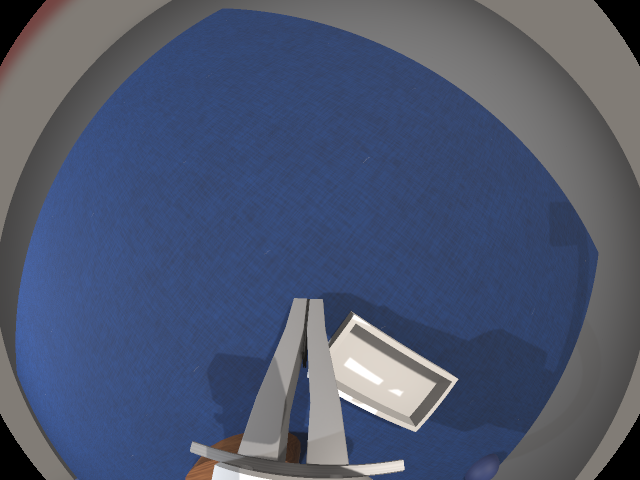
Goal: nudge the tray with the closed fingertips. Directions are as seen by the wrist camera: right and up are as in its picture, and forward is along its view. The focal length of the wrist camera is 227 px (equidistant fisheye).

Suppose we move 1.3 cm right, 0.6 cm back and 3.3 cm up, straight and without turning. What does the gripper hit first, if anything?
Nothing

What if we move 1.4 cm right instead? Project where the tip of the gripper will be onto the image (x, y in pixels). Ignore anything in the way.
[330, 309]

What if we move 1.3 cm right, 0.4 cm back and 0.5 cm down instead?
[328, 317]

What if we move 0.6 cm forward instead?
[309, 306]

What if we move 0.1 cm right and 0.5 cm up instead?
[309, 301]
